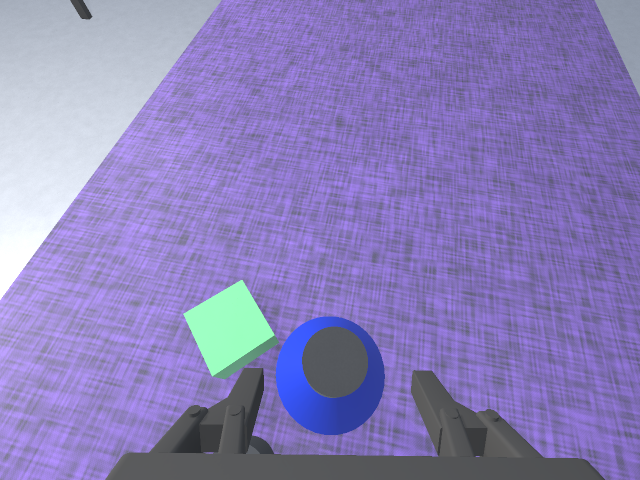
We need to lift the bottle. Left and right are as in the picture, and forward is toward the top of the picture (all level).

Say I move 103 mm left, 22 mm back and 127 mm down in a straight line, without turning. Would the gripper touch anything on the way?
Yes
